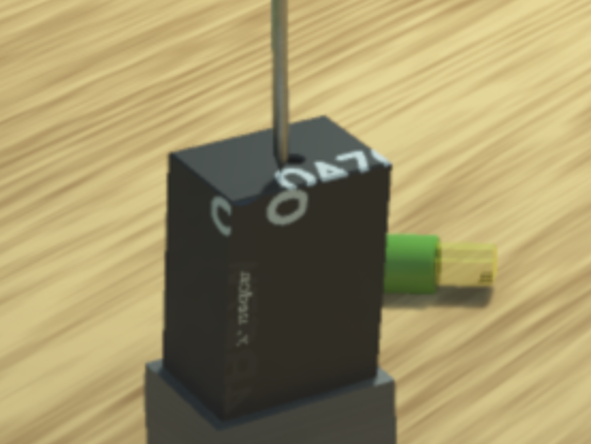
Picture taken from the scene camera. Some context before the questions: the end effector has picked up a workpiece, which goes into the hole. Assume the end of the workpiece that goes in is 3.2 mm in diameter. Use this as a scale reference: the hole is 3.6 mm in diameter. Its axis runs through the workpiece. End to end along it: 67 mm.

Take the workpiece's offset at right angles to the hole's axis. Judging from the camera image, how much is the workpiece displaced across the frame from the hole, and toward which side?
2.4 mm toward the left
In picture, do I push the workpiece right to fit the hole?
Yes
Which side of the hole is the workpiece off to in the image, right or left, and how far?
Left, 2.4 mm
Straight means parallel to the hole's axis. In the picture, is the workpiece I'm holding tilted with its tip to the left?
No
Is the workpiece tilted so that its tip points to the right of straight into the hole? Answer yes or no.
yes
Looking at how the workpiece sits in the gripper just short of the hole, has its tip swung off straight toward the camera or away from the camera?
Its tip has swung 7° away from the camera.
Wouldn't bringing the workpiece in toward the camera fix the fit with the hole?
No
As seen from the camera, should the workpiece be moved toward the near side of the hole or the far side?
far
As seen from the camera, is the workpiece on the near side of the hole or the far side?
near
